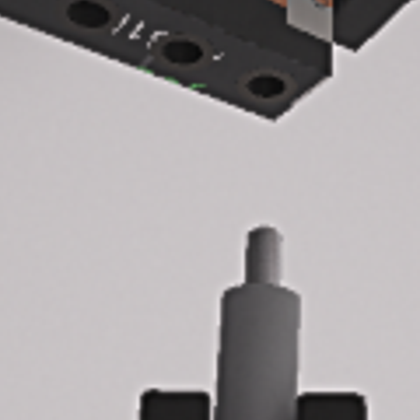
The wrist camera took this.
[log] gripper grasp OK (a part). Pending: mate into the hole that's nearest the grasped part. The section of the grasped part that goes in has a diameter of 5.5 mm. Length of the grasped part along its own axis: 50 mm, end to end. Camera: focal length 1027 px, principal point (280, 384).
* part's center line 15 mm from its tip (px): (260, 324)

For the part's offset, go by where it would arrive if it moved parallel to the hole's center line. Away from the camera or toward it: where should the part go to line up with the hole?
Toward it

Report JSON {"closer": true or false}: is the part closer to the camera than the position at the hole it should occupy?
{"closer": false}

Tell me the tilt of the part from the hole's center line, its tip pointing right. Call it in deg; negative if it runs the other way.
2.0

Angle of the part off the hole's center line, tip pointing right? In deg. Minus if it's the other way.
2.0
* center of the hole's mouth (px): (266, 86)
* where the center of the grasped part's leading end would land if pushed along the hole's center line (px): (266, 98)
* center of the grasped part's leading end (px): (264, 231)
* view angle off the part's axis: 64.0 degrees
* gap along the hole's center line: 23 mm

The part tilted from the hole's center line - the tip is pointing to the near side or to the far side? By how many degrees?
0.4 degrees to the far side
